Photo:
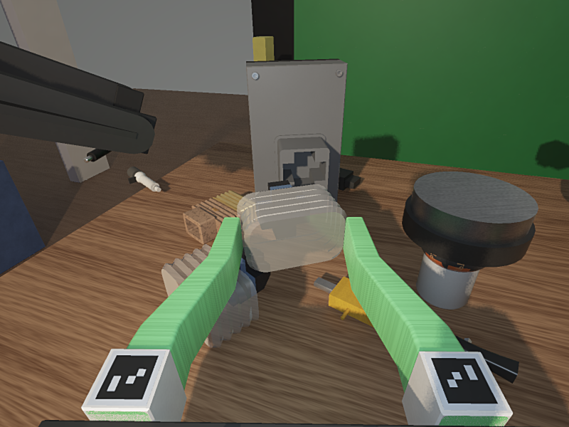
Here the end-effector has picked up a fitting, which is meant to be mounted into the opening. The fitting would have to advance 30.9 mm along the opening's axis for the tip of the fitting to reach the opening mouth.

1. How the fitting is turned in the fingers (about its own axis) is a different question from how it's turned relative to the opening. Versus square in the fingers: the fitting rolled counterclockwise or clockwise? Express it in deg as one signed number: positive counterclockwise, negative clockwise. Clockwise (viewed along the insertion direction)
0.0
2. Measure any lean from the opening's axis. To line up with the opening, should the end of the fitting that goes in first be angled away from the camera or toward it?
away
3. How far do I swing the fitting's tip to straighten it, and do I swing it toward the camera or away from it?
2.6°, away from the camera
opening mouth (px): (304, 172)
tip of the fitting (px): (274, 195)
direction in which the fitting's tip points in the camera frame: [-0.26, -0.50, 0.83]
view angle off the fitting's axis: 30.8 degrees
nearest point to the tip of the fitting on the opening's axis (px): (311, 192)
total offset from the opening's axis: 22 mm
